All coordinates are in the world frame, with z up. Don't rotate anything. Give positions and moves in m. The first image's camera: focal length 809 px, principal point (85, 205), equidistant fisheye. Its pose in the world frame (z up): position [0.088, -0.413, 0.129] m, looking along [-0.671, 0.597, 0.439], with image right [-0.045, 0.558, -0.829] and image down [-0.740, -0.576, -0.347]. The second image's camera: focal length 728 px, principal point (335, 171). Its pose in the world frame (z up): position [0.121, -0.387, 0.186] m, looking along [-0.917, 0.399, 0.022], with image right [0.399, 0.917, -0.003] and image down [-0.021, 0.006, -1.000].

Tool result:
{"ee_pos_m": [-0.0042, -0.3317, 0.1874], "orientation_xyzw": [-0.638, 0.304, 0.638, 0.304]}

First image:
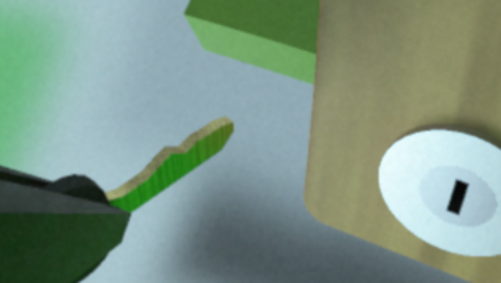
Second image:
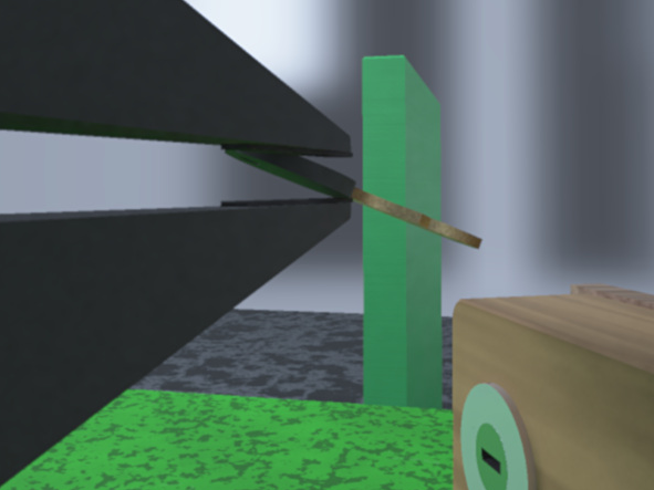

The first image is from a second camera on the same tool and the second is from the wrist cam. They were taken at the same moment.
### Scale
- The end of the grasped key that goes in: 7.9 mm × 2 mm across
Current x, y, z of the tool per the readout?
[-0.0042, -0.3317, 0.1874]

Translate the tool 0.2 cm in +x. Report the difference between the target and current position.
[0.0020, 0.0000, 0.0000]
